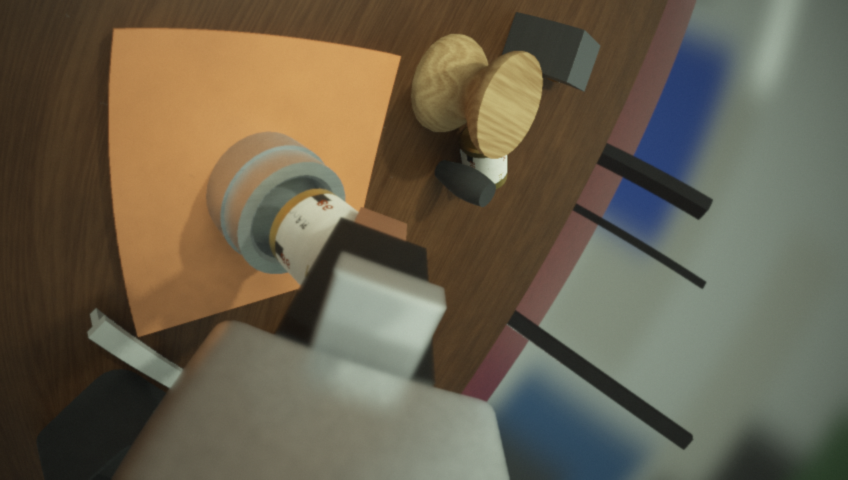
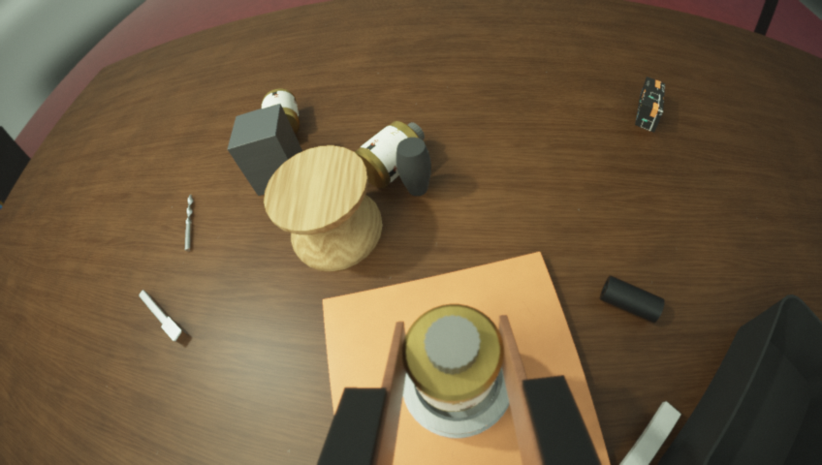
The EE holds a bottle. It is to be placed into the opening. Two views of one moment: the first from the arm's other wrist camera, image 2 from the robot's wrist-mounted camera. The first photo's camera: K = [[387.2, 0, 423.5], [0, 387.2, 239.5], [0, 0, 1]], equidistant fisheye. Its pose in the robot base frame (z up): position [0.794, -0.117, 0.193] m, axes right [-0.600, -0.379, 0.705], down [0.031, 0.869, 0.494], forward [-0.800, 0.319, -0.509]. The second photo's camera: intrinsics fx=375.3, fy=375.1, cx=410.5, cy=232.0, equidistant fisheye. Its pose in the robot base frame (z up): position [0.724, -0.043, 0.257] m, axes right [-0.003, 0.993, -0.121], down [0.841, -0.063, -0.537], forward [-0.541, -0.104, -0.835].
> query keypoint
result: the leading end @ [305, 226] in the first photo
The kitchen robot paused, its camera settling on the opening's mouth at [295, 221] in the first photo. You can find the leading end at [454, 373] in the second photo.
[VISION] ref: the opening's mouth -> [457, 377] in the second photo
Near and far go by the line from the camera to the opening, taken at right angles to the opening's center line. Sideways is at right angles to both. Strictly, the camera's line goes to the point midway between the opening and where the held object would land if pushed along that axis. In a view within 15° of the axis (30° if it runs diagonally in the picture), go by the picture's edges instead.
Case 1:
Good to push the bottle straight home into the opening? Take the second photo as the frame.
Not yet. Shift the bottle 1.5 mm right. Then guide it straight in.
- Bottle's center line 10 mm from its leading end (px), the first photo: [316, 237]
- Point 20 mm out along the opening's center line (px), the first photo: [316, 241]
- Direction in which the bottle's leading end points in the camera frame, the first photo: [-0.71, -0.49, 0.51]
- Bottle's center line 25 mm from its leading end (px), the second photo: [454, 363]
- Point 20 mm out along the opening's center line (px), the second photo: [457, 370]
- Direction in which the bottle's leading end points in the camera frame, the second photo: [0.12, 0.54, 0.83]
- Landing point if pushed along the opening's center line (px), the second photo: [455, 376]
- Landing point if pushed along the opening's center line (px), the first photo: [296, 218]
